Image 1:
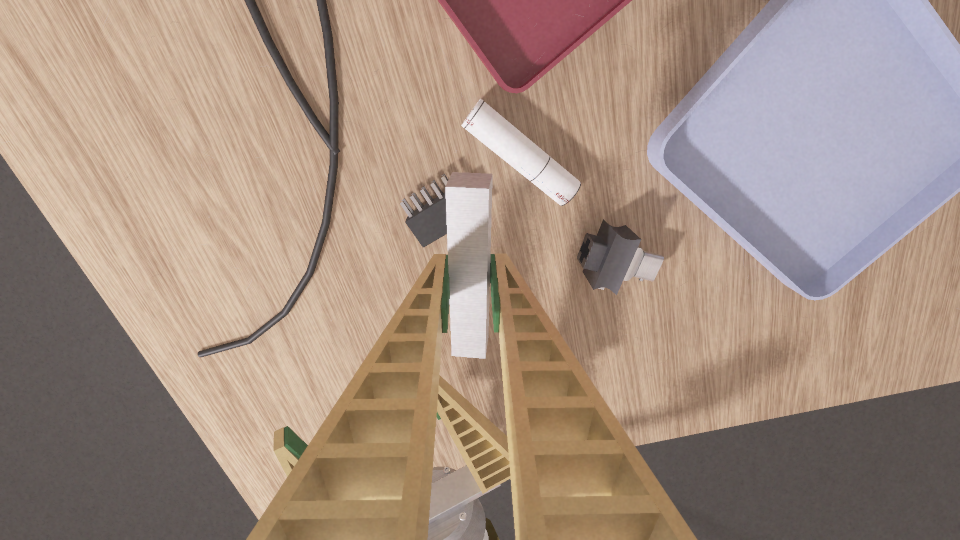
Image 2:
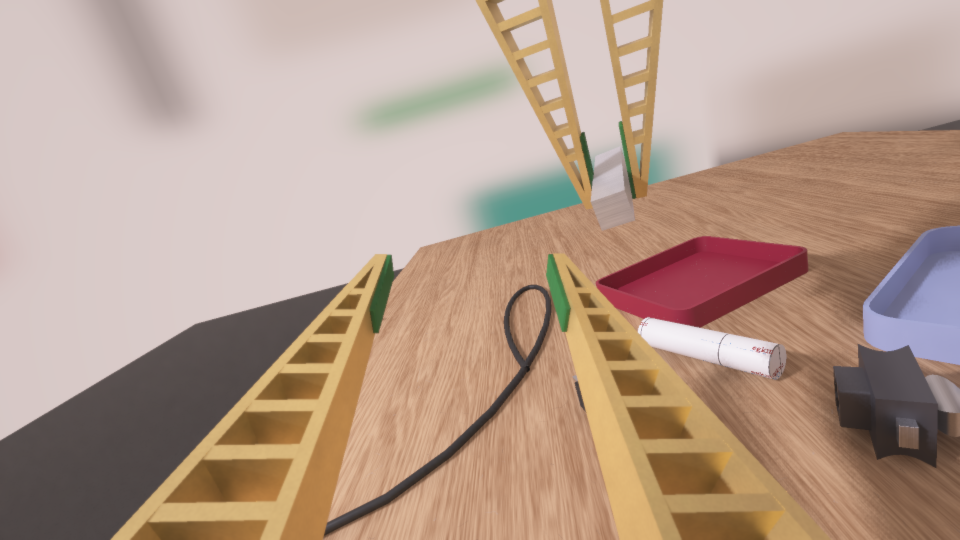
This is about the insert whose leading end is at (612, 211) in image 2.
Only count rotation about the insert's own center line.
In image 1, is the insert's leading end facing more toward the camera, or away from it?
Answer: Away
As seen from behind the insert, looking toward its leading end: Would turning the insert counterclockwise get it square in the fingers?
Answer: Yes
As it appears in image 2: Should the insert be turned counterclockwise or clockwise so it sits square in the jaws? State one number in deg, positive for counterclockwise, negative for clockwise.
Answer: -7
